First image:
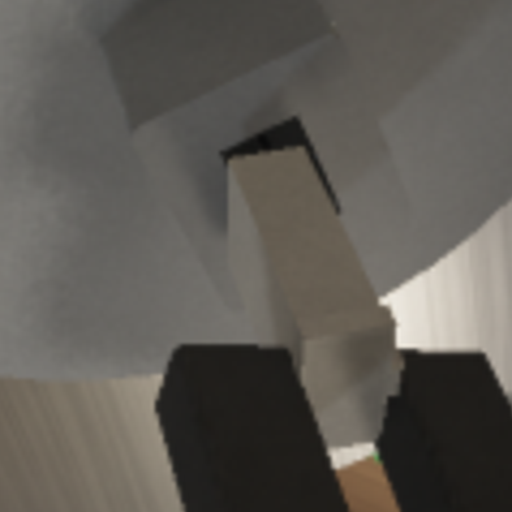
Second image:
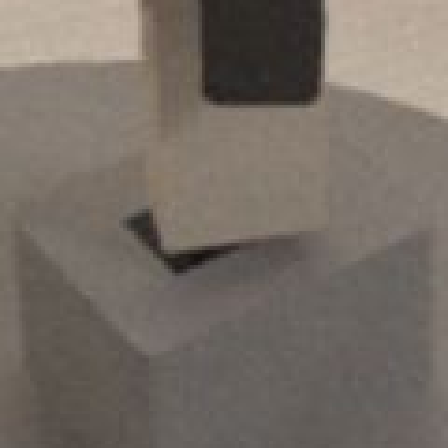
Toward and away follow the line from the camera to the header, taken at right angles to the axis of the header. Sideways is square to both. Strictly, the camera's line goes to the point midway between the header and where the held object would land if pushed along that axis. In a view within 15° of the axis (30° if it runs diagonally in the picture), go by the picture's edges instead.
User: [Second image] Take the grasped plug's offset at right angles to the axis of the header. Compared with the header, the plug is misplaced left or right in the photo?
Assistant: Right
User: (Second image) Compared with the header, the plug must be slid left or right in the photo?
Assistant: Left
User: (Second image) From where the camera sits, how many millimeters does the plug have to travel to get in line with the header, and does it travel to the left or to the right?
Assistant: 1.0 mm, to the left
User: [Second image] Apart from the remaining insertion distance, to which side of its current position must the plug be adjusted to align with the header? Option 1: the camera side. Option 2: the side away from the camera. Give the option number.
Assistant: 2
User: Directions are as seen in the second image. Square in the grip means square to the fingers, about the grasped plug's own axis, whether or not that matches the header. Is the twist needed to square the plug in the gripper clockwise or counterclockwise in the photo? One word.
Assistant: clockwise
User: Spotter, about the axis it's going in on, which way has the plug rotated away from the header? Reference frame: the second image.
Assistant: Clockwise
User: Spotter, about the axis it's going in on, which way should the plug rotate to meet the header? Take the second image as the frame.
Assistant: Counterclockwise
